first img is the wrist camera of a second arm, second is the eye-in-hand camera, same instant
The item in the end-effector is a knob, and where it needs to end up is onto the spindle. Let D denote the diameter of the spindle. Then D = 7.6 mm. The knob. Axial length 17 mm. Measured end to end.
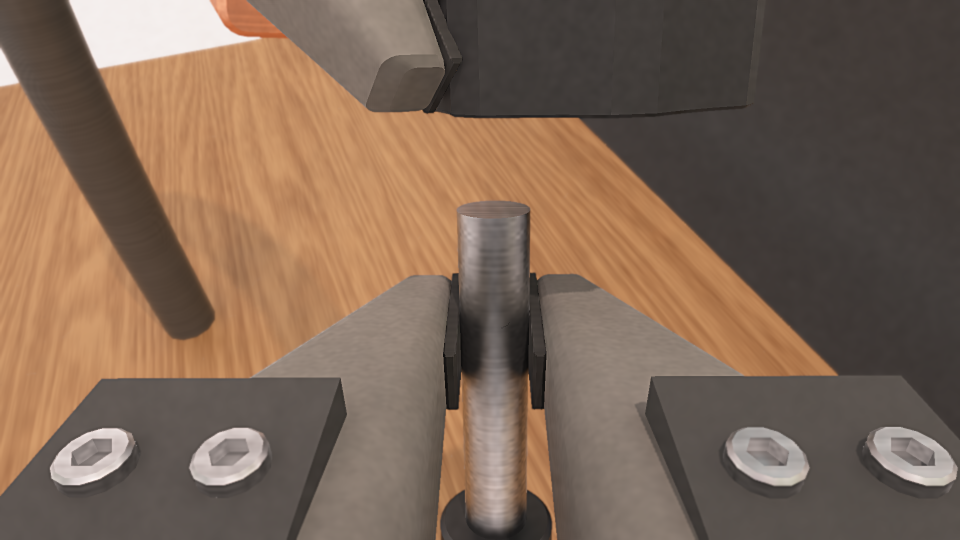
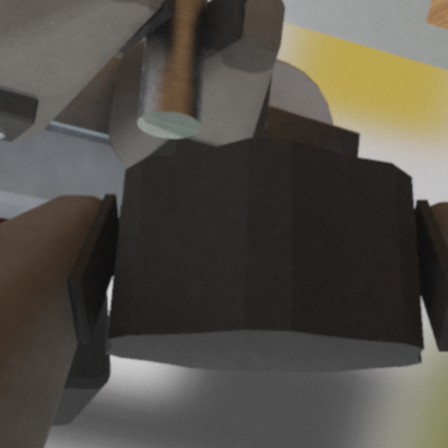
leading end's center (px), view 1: [581, 106]
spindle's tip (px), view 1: [493, 208]
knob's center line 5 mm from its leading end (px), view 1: [582, 56]
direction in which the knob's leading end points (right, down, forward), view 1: [0.03, 0.95, 0.32]
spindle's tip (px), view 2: [169, 125]
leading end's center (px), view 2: [265, 201]
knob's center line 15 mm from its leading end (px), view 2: [263, 335]
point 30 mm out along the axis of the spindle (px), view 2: [150, 387]
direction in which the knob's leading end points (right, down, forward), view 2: [0.03, -0.93, 0.36]
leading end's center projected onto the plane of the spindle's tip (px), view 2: [267, 125]
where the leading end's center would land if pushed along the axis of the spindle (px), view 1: [577, 193]
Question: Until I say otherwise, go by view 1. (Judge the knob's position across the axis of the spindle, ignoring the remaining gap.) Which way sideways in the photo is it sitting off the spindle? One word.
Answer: right
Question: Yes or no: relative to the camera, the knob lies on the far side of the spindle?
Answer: Yes
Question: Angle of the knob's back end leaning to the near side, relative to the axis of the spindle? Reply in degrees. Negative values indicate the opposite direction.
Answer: -1
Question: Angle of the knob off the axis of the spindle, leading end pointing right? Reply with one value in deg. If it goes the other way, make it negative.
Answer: 1
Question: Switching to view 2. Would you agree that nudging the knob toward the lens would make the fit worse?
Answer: Yes
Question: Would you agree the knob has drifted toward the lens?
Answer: Yes
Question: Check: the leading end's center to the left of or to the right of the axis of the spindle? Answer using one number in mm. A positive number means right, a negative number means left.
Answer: 11.6
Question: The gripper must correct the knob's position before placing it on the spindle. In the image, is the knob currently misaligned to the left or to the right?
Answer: To the right
